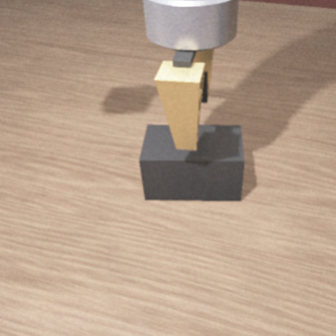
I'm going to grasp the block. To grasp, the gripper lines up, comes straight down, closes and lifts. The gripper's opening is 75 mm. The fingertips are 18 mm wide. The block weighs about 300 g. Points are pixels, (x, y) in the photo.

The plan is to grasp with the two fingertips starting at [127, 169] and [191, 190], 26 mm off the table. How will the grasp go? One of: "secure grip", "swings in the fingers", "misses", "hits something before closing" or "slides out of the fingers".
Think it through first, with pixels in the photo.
Way in: clear.
The fingers overlap it by 29 mm from their tips.
They meet a corner or a slope.
That's too steep for friction to hold.
Answer: slides out of the fingers
